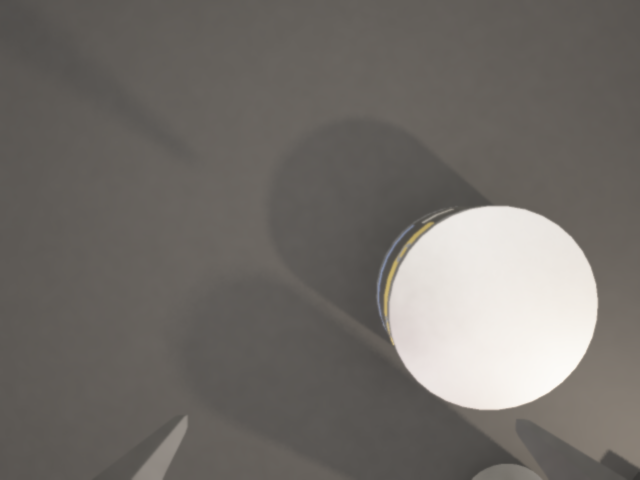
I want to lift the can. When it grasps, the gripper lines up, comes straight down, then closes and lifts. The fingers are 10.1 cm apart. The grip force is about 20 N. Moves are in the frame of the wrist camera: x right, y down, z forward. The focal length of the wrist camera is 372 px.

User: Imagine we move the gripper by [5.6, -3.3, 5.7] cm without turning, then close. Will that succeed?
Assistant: Yes

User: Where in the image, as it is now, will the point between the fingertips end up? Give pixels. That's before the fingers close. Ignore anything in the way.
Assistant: [462, 290]
